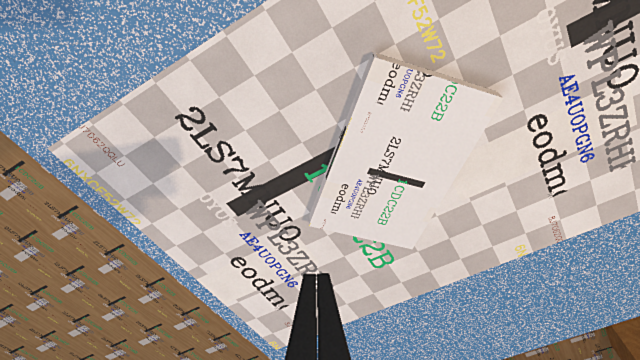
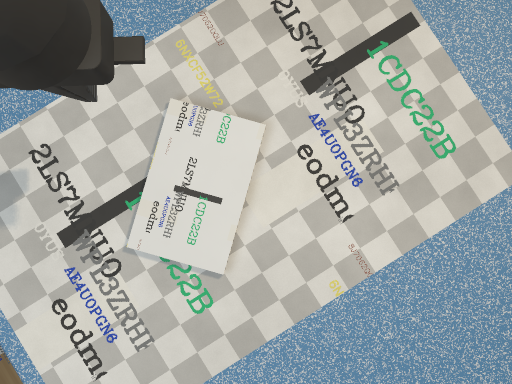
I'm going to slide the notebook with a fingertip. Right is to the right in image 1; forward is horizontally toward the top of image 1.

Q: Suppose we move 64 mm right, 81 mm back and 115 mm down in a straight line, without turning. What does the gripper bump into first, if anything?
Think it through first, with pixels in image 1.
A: Path of the gripper's tip: [316, 287] to [413, 231]
Height above the table: 153 mm to 38 mm
Nothing is in the way.
Answer: Nothing
